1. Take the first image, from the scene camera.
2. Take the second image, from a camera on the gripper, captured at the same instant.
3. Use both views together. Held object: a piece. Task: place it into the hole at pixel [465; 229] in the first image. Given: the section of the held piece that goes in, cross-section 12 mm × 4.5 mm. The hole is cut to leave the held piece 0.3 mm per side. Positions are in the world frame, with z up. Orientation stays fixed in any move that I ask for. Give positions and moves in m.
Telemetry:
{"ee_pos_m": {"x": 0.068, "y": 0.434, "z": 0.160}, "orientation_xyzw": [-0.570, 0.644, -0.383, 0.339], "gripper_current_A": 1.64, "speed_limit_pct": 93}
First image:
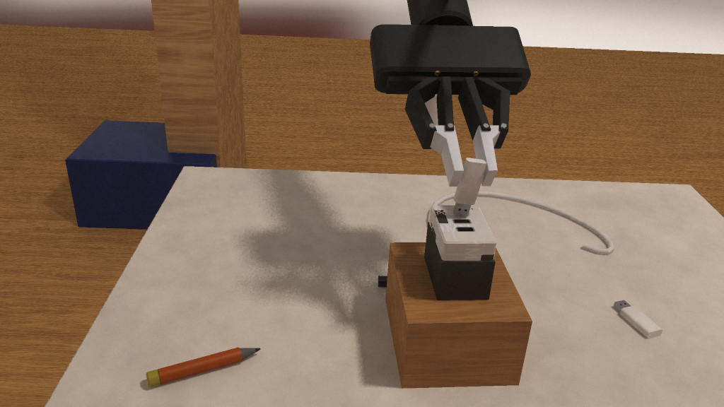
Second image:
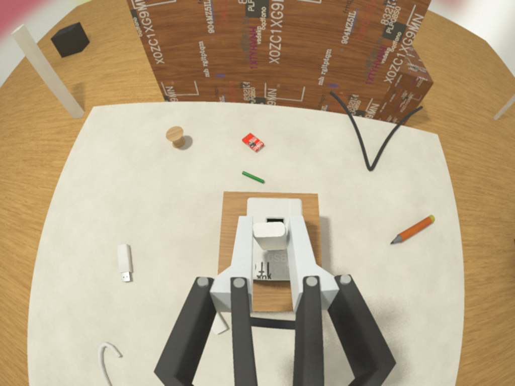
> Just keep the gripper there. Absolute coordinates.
{"x": 0.068, "y": 0.434, "z": 0.160}
